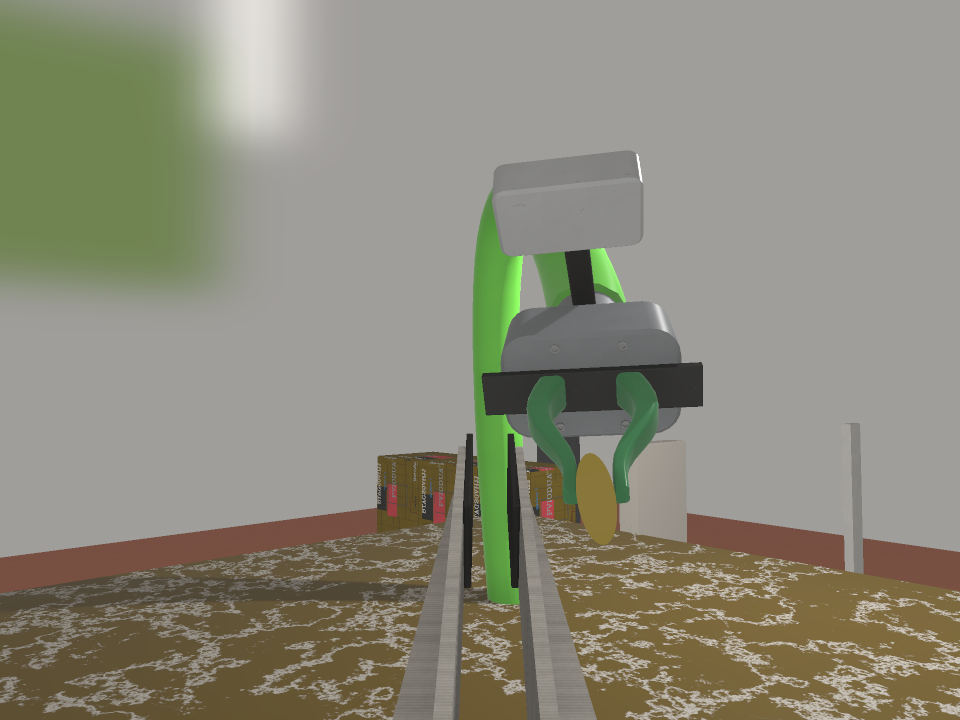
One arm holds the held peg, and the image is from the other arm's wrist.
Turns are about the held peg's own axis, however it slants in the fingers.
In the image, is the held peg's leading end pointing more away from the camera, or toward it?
Toward
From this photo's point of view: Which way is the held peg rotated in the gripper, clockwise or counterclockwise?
Counterclockwise
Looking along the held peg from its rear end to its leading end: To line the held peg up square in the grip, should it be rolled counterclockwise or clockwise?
Counterclockwise
